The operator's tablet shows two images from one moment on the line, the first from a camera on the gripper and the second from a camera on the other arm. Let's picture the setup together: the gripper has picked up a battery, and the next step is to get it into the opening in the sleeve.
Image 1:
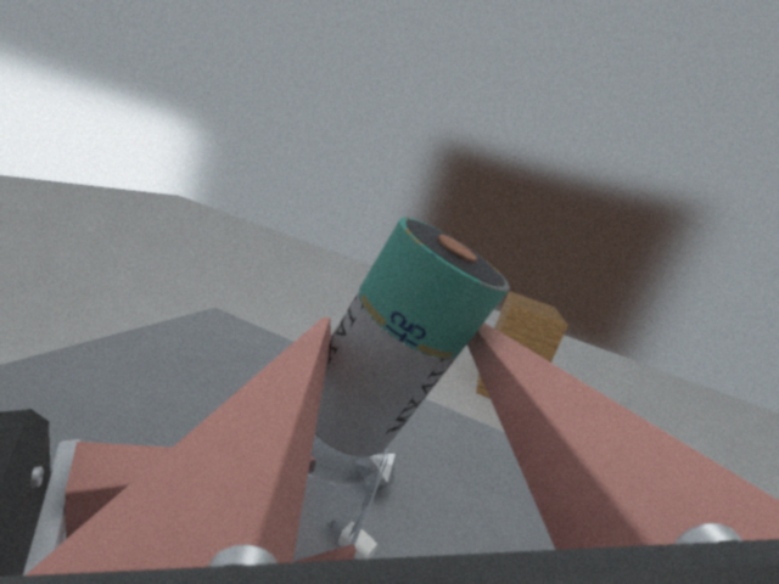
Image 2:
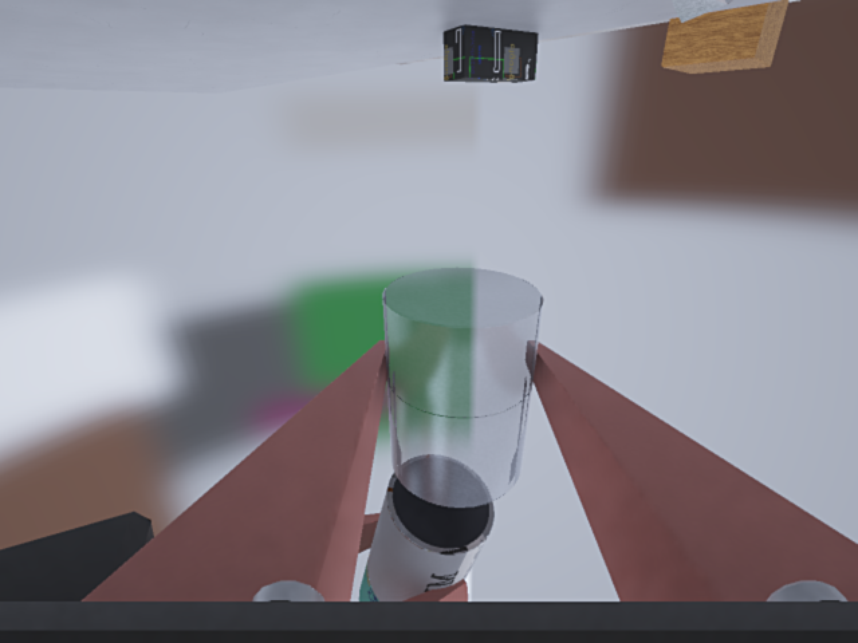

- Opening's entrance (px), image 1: [336, 440]
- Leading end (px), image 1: [347, 410]
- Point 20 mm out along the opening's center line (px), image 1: [352, 390]
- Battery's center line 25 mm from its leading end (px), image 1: [386, 353]
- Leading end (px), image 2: [441, 498]
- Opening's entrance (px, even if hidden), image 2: [456, 454]
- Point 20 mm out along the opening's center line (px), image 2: [454, 503]
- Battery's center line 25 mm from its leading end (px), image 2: [423, 544]
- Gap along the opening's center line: 15 mm
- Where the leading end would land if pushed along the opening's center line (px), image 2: [442, 459]
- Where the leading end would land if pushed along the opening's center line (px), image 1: [334, 449]
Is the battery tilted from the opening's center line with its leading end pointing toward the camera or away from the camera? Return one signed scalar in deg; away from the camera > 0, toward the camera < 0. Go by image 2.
-5.5
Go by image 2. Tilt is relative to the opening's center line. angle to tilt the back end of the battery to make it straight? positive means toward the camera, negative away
+5.5°
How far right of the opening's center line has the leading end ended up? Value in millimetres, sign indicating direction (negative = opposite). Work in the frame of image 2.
-4
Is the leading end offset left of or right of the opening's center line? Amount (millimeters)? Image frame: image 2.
4 mm left
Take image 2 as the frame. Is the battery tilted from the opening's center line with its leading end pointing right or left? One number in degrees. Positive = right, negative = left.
13.2
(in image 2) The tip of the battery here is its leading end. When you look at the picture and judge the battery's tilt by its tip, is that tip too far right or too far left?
The tip is too far right.
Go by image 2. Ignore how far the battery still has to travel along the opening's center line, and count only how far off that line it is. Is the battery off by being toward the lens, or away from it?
Toward the lens, 2 mm.
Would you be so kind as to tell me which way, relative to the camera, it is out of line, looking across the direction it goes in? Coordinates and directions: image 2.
Toward the camera
